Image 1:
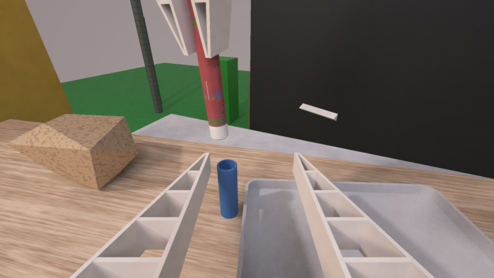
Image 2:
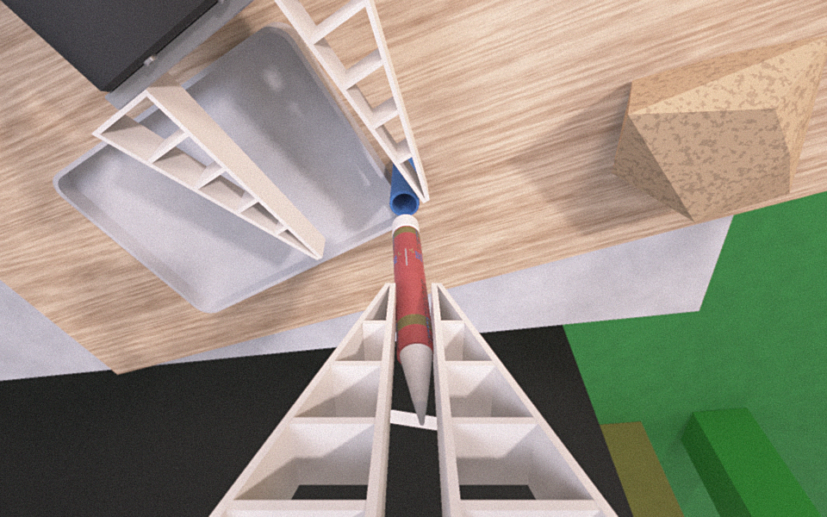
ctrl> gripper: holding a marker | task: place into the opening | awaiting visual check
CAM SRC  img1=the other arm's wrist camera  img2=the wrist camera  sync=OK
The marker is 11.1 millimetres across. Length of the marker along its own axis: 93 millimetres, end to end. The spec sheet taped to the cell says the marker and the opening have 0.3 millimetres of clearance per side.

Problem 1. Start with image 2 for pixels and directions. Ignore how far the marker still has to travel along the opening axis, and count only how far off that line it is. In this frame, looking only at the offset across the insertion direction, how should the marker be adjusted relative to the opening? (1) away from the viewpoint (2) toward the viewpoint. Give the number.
1
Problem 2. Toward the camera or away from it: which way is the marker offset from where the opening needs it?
Toward
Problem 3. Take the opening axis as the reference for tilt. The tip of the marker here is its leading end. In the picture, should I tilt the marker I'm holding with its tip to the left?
No
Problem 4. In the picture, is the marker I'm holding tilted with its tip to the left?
Yes
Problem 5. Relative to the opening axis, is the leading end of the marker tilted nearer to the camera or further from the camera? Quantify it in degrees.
2° further
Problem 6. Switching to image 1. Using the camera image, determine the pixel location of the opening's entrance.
(226, 164)
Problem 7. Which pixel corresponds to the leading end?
(220, 136)
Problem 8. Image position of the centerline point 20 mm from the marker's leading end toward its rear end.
(215, 106)
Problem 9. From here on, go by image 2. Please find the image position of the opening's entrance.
(404, 204)
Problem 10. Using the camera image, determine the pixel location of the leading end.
(405, 224)
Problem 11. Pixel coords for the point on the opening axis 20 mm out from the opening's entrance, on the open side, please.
(403, 228)
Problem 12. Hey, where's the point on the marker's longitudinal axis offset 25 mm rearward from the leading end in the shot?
(408, 259)
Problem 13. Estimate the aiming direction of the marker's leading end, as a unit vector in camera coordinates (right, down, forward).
[-0.06, -0.59, 0.81]
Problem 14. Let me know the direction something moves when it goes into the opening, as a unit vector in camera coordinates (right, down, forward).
[0.00, -0.61, 0.79]
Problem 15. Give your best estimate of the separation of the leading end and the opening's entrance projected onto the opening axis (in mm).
23.8
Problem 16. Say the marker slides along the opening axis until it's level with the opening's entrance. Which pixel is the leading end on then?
(406, 196)
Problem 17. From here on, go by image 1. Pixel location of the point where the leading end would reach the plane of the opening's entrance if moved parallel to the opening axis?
(222, 167)
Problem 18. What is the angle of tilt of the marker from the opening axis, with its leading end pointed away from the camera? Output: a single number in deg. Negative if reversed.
-1
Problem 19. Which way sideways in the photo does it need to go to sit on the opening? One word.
right
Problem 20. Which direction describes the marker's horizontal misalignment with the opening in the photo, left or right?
Left
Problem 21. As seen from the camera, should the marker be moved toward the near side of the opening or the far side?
far
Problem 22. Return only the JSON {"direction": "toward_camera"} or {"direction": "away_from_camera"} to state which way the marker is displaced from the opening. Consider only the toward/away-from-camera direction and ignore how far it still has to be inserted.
{"direction": "toward_camera"}
